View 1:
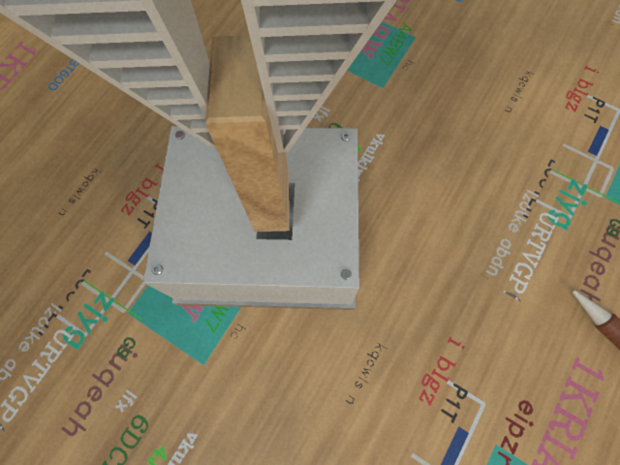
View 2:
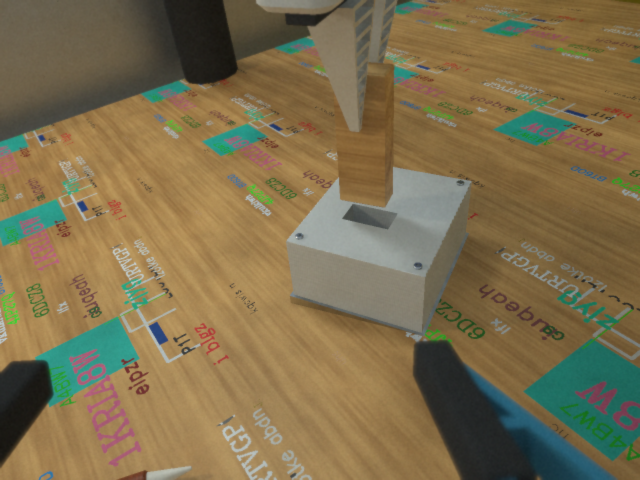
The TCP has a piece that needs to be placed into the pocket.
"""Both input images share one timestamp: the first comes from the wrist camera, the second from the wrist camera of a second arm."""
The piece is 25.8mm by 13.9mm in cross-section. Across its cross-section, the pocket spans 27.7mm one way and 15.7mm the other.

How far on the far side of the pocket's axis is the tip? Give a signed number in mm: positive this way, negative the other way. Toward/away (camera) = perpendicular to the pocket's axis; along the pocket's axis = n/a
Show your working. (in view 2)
View 2: tip at [366, 197], pocket at [369, 216]
View 1: tip at [272, 202], pocket at [275, 210]
Let g be the gap along the axis, d the offset away from view 2's camera, and s the offset to the right in view 2
s ≈ -1.6 mm
In view 2 it looks 10.1 mm out along the axis: 0.8 g + 0.59 d = 10.1
In view 1 it looks -0.6 mm across the axis (right is positive): -0.99 d - 0.1 s = -0.6
Solving: g = 12.1 mm, d = 0.8 mm
Final answer: 0.8
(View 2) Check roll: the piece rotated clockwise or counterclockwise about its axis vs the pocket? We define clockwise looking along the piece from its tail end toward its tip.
counterclockwise
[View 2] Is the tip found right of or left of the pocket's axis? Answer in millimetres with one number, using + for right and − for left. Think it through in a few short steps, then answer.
Tip at [366, 197], pocket at [369, 216]
Gap along the axis ≈ 12.0 mm
Pushed straight in, it lands at [367, 215]
Its miss has a component of 2.8 px left
Scale that way ≈ 1.78 px/mm
Offset = 2.8 / 1.78 = 1.6 mm
Final answer: -1.6
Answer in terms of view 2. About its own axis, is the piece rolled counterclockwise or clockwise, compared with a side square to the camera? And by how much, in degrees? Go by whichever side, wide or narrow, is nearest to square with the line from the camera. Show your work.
Across its tip, its midline runs from [346, 194] to [387, 201]
Square to the camera, that would run from [344, 198] to [388, 197]
So it's rolled about 20° clockwise
Final answer: 20 degrees clockwise
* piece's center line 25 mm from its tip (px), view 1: [264, 173]
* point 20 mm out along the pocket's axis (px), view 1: [270, 190]
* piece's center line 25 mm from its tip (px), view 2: [365, 158]
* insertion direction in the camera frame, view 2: [0.08, 0.78, 0.62]
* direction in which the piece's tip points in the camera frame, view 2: [0.08, 0.78, 0.62]
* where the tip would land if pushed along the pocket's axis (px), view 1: [275, 214]
